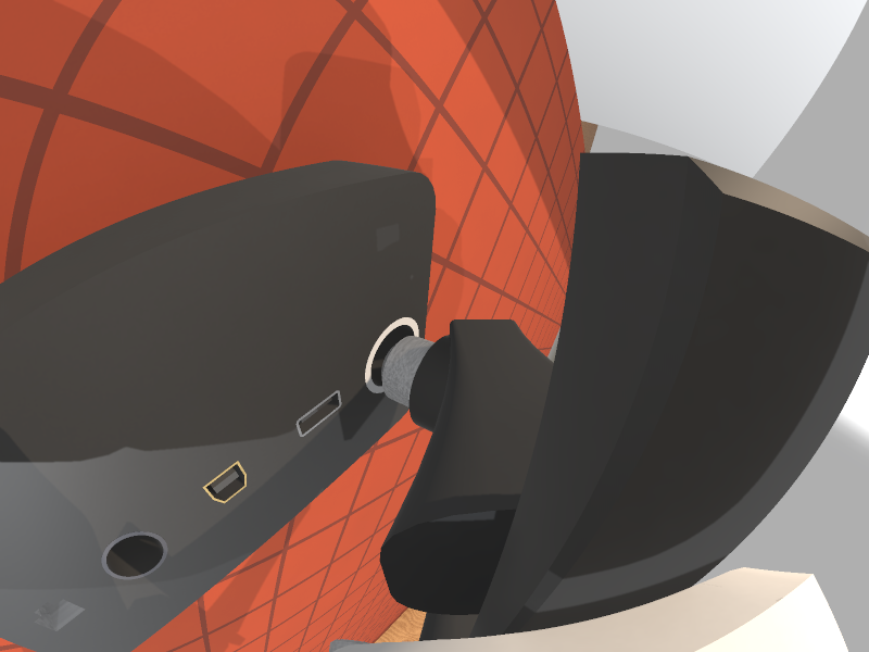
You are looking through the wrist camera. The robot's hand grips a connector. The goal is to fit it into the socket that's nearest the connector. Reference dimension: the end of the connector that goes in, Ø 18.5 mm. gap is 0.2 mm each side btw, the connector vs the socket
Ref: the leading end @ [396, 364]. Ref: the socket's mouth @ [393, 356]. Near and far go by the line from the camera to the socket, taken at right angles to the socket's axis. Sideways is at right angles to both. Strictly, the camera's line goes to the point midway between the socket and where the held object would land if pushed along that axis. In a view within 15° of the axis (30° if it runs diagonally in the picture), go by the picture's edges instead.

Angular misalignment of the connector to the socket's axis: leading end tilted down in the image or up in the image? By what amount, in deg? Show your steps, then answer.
Leading end at [396, 364]
10 mm back along its center line: [426, 376]
If it were straight, that would be at [425, 381]
The difference has a component of 4.1 px up in the image
At about 3.76 px/mm, that's 4.1 / 3.76 = 1.1 mm
Its back end leans asin(1.1 / 10) = 6° that way, so its leading end points down in the image
=> 6° down

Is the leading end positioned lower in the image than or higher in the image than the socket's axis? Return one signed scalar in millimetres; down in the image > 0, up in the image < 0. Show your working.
Leading end at [396, 364], socket at [393, 356]
Gap along the axis ≈ 1.2 mm
Pushed straight in, it lands at [393, 363]
Its miss has a component of 6.1 px down in the image
Scale that way ≈ 3.59 px/mm
Offset = 6.1 / 3.59 = 1.7 mm
=> 1.7

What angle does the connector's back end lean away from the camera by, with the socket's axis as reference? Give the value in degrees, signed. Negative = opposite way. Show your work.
If it were straight, the connector would be seen about 62° from end-on
It's seen about 56° from end-on
Its back end leans 62 - 56 = 6° closer to the camera, so its leading end points farther from the camera
=> -6

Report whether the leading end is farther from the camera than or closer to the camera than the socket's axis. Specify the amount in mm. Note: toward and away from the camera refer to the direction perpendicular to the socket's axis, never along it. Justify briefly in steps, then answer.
Leading end at [396, 364], socket at [393, 356]
Gap along the axis ≈ 1.2 mm
Pushed straight in, it lands at [393, 363]
Its miss has a component of 3.3 px farther from the camera
Scale that way ≈ 1.71 px/mm
Offset = 3.3 / 1.71 = 1.9 mm
=> 1.9 mm farther
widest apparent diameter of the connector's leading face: 46 px
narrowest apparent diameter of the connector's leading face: 26 px
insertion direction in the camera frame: [-0.82, -0.39, 0.42]
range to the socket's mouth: 9.5 cm
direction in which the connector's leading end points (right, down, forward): [-0.83, -0.25, 0.50]
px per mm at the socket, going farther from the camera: 1.7
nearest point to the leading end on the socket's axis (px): [397, 358]
